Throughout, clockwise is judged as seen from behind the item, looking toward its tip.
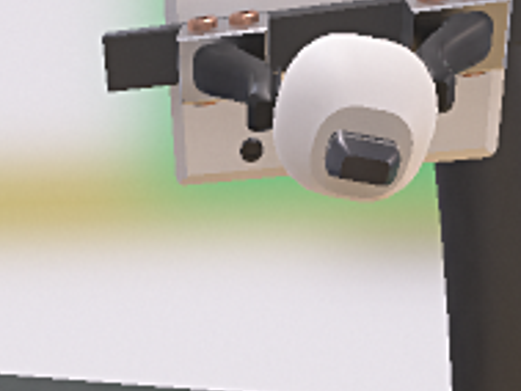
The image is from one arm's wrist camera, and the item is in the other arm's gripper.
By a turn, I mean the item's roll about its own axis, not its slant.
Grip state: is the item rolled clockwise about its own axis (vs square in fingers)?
No

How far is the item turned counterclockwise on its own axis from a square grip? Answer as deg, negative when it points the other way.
16
